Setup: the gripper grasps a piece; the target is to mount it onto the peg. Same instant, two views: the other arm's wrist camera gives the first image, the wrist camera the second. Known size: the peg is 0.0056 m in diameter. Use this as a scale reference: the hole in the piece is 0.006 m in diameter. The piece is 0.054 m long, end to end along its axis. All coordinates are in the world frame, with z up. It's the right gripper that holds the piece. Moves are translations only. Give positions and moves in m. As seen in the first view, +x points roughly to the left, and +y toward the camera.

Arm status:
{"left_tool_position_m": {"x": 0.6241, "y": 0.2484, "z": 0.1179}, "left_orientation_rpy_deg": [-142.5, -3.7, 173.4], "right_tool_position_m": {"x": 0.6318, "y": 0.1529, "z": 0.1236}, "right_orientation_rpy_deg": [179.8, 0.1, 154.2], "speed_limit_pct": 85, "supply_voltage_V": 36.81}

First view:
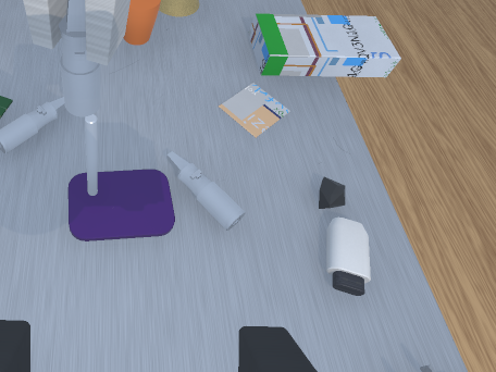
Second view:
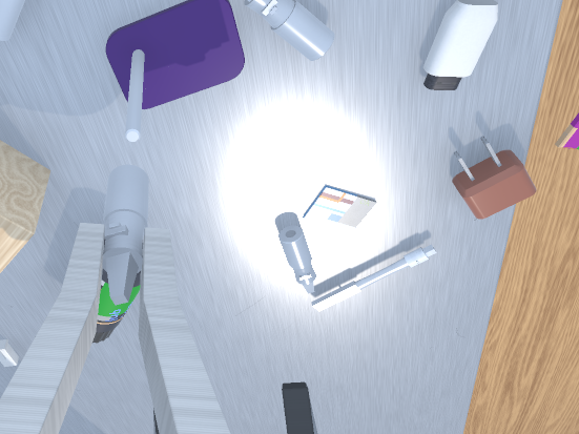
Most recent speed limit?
85%
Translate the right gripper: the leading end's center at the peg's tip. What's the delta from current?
{"x": -0.0032, "y": -0.0060, "z": -0.0175}
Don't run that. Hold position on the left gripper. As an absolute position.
{"x": 0.6241, "y": 0.2484, "z": 0.1179}
